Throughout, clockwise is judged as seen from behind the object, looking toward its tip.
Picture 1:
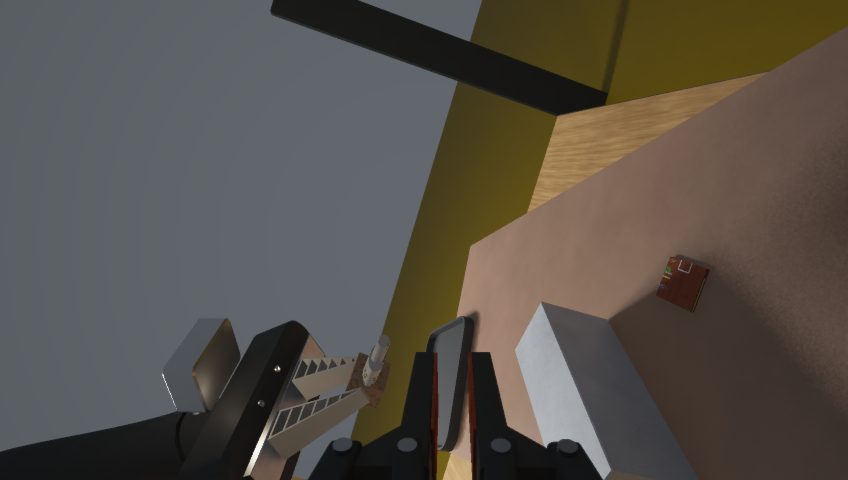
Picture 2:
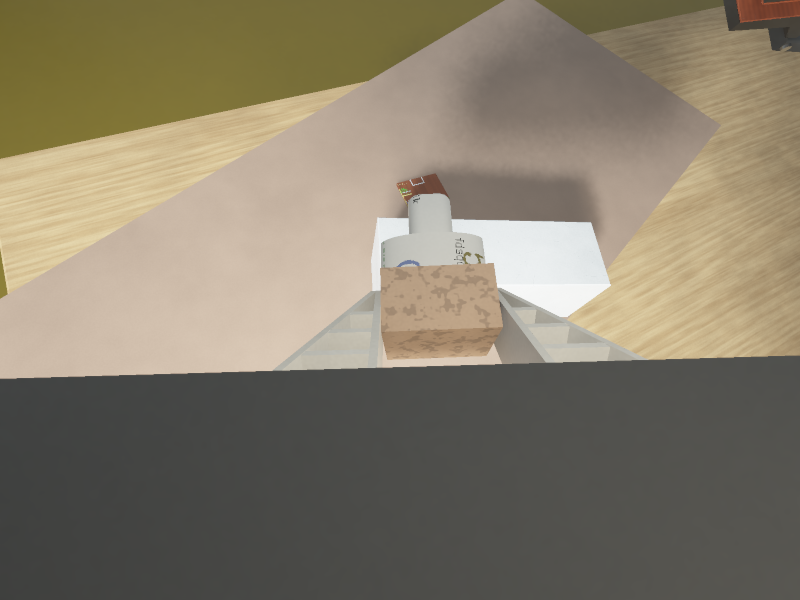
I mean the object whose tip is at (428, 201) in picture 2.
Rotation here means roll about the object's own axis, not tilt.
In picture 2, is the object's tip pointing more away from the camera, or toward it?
Away
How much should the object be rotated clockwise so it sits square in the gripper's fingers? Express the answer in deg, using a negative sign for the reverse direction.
+2
